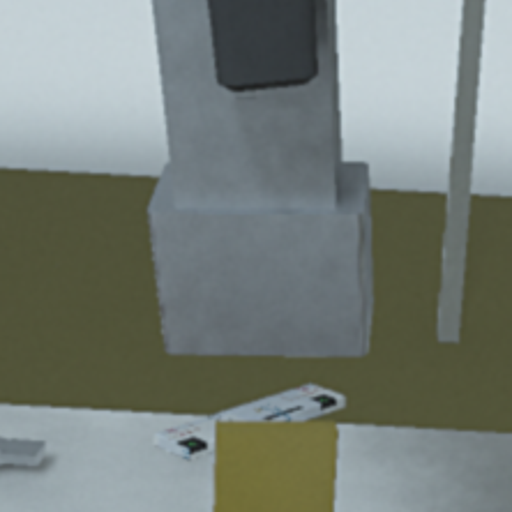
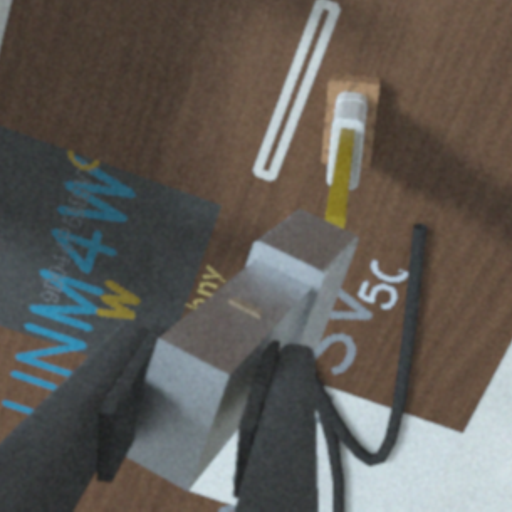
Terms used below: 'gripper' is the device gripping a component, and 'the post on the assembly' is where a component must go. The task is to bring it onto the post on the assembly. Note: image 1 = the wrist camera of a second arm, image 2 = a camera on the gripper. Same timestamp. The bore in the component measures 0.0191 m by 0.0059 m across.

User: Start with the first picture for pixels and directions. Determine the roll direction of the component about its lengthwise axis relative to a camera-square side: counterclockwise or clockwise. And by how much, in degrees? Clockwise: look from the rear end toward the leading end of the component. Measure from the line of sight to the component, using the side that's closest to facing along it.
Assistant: 9 degrees clockwise

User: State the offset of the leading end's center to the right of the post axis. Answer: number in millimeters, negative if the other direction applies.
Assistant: -1.3

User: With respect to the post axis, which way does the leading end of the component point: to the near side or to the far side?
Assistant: far side

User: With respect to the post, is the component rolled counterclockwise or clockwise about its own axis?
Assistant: clockwise

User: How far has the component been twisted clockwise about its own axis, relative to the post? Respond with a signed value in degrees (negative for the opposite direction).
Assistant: 13

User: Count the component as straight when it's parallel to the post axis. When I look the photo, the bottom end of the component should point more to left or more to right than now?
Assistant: left

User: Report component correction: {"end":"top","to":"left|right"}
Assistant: {"end":"top","to":"right"}

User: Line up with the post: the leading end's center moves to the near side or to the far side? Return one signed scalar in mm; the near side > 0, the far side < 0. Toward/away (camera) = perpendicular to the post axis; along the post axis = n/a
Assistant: -4.3

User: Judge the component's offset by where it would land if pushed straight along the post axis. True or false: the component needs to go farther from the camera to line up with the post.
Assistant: True

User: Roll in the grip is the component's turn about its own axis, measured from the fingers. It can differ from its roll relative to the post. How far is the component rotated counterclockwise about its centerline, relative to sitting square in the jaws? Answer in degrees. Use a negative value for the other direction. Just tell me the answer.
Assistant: -14

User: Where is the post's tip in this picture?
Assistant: (276, 426)

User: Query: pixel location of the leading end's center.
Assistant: (271, 326)

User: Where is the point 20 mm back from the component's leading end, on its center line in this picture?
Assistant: (261, 200)

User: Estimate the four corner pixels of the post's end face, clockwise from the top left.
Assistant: (215, 421), (334, 420), (339, 431), (217, 432)

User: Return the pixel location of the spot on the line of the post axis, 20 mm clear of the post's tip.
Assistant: (282, 294)

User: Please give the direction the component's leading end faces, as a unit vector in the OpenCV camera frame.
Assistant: [0.04, 0.83, 0.56]

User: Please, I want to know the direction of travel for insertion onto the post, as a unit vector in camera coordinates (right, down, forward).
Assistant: [-0.05, 0.95, 0.30]

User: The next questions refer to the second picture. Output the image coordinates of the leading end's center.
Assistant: (308, 278)

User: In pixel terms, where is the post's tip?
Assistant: (331, 250)

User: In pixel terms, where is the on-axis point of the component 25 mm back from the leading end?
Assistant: (260, 327)

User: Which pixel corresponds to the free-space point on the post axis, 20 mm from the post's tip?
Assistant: (325, 297)

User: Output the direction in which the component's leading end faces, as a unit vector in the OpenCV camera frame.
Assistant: [0.29, -0.15, 0.95]

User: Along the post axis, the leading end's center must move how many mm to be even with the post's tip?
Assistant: 16.4 mm

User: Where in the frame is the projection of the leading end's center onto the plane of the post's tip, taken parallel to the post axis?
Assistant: (315, 241)

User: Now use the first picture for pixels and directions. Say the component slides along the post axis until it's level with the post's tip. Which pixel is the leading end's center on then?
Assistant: (267, 436)

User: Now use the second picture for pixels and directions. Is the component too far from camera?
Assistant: No

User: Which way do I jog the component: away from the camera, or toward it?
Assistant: away

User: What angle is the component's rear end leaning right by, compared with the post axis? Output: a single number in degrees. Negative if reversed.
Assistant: -16
